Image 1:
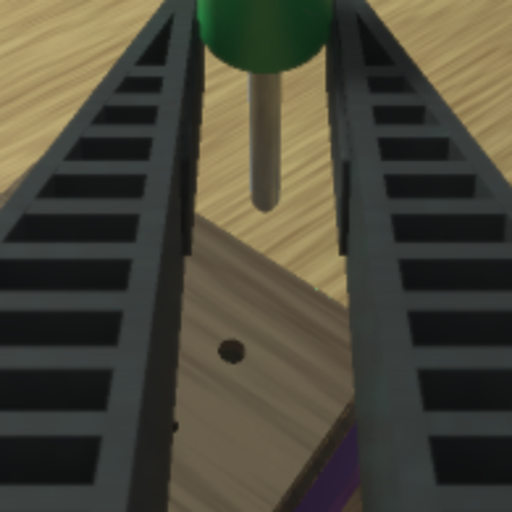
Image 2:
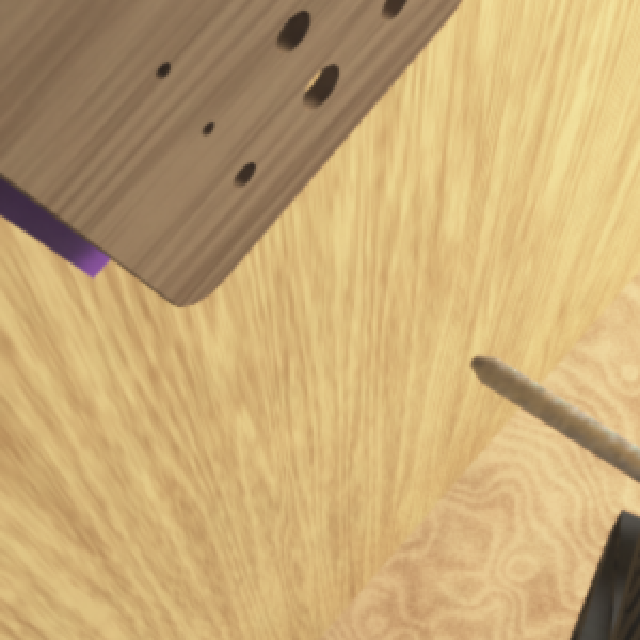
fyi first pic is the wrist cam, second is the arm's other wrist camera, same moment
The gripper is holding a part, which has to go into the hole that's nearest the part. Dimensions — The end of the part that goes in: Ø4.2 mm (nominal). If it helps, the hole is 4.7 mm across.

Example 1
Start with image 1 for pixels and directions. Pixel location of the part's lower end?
[265, 207]
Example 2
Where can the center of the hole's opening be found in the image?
[232, 351]
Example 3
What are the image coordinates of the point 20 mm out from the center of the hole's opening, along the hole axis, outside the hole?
[247, 281]
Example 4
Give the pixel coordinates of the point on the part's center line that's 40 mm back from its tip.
[265, 20]
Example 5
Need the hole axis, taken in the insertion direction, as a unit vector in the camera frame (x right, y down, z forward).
[-0.14, 0.71, 0.70]
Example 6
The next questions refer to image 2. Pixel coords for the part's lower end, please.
[473, 360]
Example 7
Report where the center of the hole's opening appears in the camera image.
[244, 175]
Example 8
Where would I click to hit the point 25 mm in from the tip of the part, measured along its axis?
[622, 454]
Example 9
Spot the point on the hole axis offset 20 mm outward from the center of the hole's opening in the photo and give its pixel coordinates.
[355, 261]
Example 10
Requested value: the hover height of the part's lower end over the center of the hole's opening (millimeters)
42.6 mm
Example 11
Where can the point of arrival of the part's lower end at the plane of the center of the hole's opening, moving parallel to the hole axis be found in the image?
[233, 175]
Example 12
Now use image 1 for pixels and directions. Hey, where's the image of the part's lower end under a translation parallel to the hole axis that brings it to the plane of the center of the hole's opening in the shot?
[229, 367]
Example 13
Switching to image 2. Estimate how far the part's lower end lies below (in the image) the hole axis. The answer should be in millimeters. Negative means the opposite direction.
1.0
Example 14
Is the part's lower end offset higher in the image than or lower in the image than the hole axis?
Lower
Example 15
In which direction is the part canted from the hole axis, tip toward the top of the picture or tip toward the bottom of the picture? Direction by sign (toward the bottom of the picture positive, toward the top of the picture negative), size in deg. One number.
5
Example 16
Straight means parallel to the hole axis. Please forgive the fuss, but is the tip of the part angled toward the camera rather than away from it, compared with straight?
No
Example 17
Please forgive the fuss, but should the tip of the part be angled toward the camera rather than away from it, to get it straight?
Yes
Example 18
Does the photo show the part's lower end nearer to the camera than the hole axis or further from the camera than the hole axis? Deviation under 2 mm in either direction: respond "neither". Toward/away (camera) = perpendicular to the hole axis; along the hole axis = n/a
Nearer
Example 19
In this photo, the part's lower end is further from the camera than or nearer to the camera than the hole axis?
Nearer
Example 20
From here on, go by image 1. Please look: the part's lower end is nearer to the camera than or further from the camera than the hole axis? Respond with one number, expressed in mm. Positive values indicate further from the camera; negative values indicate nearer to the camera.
-3.0
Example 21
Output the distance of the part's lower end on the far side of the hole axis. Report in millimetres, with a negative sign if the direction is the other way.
-3.0
